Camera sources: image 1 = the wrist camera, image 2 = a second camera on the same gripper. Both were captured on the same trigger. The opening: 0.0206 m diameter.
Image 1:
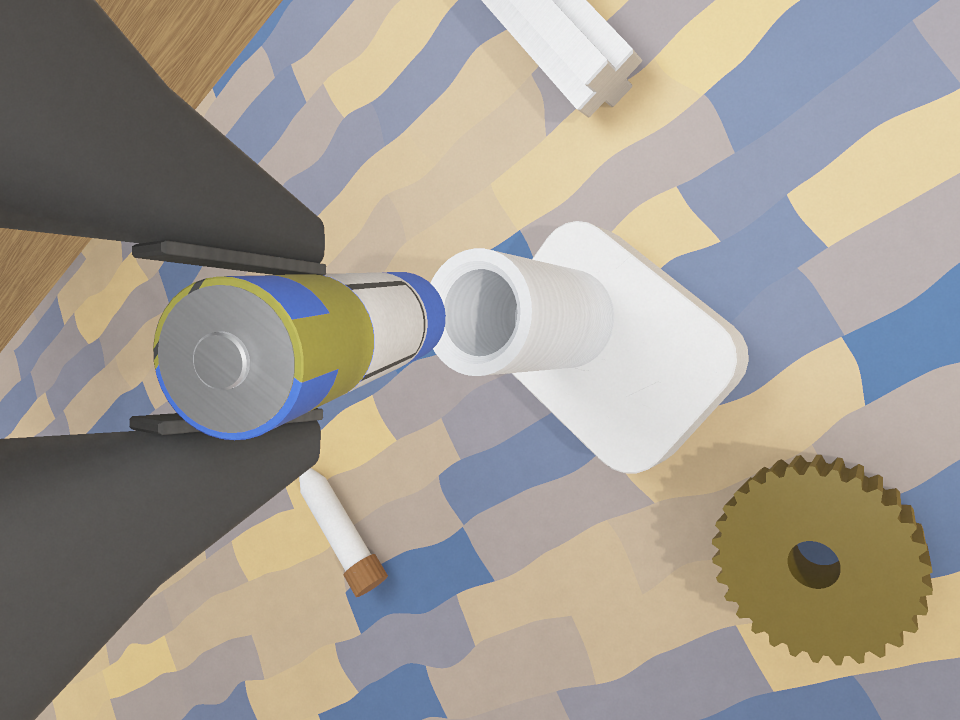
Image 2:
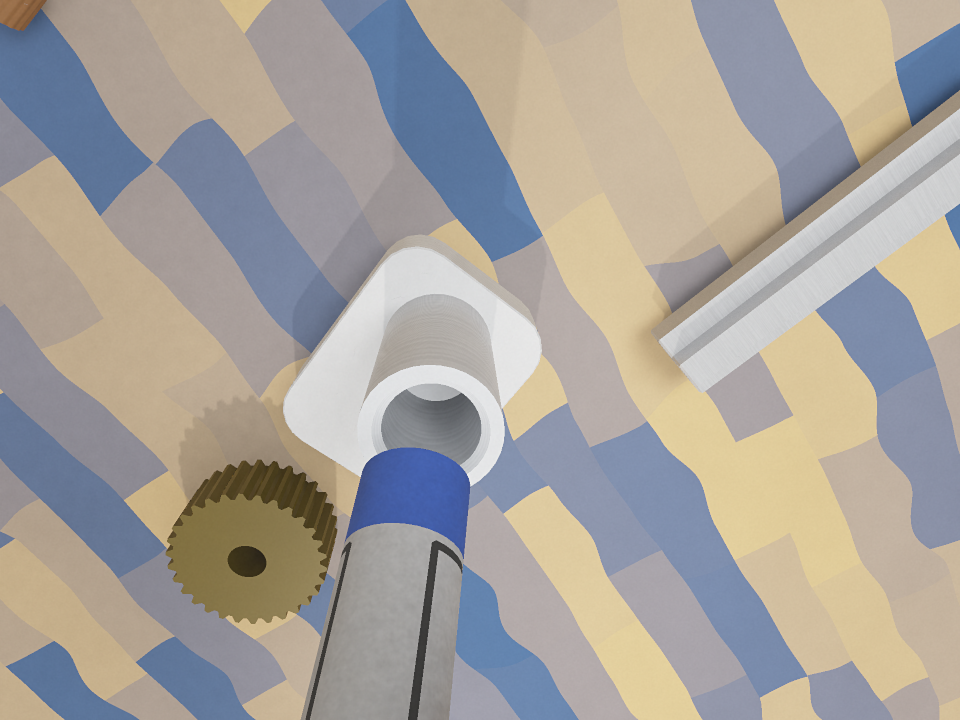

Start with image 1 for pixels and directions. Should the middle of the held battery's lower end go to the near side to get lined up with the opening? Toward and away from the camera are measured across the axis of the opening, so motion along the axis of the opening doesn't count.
Yes
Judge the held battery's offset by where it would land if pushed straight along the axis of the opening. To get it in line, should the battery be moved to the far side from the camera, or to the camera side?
To the camera side, 2.9 mm.
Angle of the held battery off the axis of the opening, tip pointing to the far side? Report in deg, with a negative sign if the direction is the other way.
21
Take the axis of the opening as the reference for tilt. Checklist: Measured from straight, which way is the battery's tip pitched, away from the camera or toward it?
The tip is pitched 21° away from the camera.
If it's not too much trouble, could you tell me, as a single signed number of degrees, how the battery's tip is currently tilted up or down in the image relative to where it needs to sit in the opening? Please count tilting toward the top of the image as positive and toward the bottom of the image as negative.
+5°
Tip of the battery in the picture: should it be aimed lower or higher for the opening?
lower
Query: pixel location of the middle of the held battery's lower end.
(403, 316)
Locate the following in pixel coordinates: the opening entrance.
(475, 312)
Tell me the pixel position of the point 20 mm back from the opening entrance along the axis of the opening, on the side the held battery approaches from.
(423, 309)
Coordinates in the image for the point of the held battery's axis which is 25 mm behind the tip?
(358, 327)
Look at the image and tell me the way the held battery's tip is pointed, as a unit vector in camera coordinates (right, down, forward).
[0.19, -0.14, 0.97]
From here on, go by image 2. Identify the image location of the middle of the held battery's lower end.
(416, 481)
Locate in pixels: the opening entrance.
(431, 433)
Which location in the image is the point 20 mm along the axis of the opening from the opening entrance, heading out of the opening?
(427, 486)
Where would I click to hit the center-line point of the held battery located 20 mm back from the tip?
(397, 592)
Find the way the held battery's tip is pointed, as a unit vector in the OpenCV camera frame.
[0.06, -0.67, 0.74]
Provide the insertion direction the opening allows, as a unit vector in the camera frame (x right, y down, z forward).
[-0.04, -0.36, 0.93]
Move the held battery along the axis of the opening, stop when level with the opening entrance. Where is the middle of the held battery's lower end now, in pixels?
(422, 420)
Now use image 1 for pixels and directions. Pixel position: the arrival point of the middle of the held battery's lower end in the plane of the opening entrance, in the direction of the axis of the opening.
(464, 319)
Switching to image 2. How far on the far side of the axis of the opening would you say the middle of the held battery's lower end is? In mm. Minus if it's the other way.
-2.8
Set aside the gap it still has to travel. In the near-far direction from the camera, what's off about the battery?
It's too near the camera.
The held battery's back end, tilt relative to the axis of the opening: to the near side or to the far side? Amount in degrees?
Far side, 21 degrees
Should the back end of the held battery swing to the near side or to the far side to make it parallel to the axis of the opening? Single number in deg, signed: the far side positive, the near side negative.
-21
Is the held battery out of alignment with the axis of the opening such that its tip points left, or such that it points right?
Right
